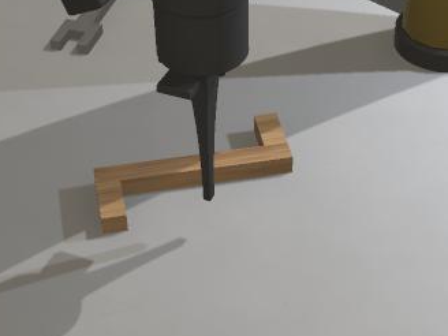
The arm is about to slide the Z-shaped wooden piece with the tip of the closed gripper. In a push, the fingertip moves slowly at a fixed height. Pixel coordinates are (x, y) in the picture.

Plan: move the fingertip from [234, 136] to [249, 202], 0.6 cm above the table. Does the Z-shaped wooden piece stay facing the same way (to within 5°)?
No.
